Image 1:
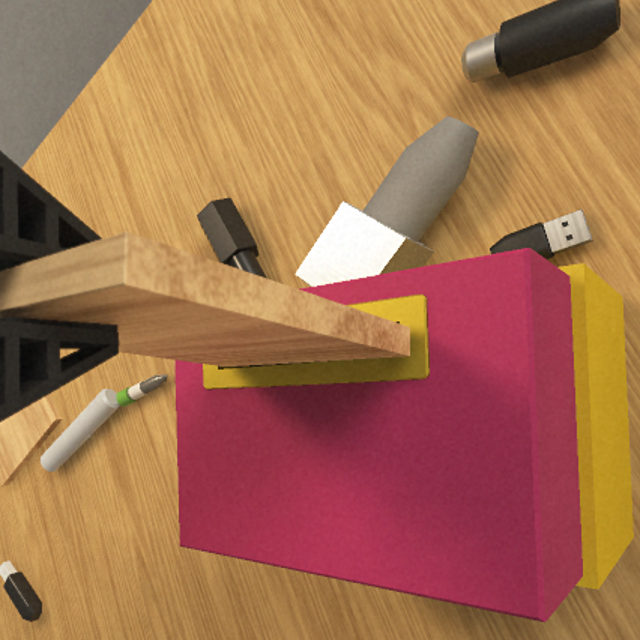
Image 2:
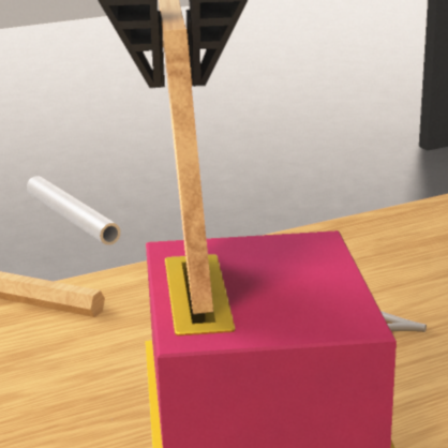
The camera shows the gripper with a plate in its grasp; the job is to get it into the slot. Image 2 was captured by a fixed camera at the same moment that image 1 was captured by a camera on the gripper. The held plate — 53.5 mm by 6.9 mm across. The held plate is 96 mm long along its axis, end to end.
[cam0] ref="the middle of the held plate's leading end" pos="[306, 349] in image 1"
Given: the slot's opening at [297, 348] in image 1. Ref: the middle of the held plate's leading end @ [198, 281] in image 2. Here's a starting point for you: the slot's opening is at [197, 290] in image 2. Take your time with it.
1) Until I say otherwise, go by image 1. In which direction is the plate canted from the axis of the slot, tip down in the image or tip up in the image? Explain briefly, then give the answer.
Tip at [306, 349]
50 mm back along its center line: [189, 325]
If it were straight, that would be at [189, 338]
The difference has a component of 12.4 px up in the image
At about 4.69 px/mm, that's 12.4 / 4.69 = 2.6 mm
Its back end leans asin(2.6 / 50) = 3° that way, so its tip points down in the image
Final answer: down
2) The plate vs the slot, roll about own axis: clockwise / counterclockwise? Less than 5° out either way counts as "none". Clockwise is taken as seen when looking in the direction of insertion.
none
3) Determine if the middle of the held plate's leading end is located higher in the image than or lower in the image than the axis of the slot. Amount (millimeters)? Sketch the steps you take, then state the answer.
Tip at [306, 349], slot at [297, 348]
Gap along the axis ≈ 1.8 mm
Pushed straight in, it lands at [309, 349]
Its miss has a component of 0.1 px down in the image
Scale that way ≈ 3.62 px/mm
Offset = 0.1 / 3.62 = 0.0 mm
Final answer: 0.0 mm
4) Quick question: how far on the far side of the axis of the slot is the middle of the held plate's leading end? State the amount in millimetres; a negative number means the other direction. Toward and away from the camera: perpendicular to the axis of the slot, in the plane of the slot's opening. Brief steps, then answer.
Image 1: tip at [306, 349], slot at [297, 348]
Image 2: tip at [198, 281], slot at [197, 290]
Let g be the gap along the axis, d the offset away from image 1's camera, and s the offset downward in image 1
s ≈ 0.0 mm
In image 1 it looks -2.5 mm out along the axis: 0.49 g + 0.87 d = -2.5
In image 2 it looks 3.2 mm out along the axis: 0.91 g - 0.41 d - 0.05 s = 3.2
Solving: g = 1.8 mm, d = -3.9 mm
Final answer: -3.9
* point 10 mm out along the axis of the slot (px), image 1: [278, 346]
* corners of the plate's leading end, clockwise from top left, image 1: [225, 344], [410, 327], [410, 356], [225, 366]
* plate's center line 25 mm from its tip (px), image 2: [192, 217]
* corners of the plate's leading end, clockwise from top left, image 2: [185, 254], [203, 252], [213, 311], [193, 314]
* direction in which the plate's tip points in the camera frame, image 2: [0.07, 0.87, 0.50]
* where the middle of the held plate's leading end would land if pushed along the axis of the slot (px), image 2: [198, 286]
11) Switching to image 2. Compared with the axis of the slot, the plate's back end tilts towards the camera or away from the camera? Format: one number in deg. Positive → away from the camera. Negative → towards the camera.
0
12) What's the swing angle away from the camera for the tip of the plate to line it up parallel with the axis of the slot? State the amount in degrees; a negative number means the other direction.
0
